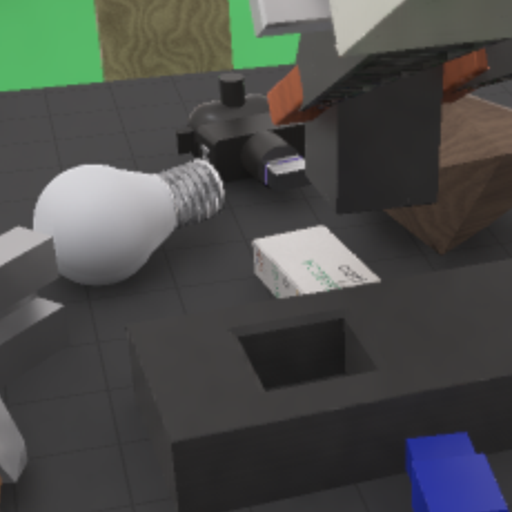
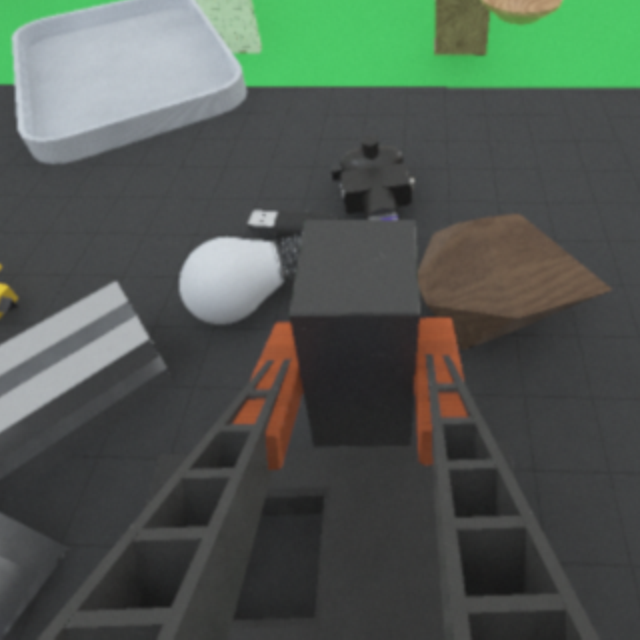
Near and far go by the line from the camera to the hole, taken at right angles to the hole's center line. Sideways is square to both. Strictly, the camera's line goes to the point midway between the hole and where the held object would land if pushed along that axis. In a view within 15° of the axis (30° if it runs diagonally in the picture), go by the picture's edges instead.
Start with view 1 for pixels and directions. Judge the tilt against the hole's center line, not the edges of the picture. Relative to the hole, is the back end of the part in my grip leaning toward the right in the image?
Yes
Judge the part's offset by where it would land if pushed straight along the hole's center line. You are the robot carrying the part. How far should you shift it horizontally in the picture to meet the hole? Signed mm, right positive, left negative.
-15.4 mm
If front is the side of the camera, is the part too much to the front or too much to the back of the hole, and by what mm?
Too much to the back, 33.8 mm.
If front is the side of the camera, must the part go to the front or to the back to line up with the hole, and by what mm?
To the front, 33.8 mm.
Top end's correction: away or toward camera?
toward
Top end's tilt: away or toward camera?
away
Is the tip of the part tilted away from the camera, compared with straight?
No
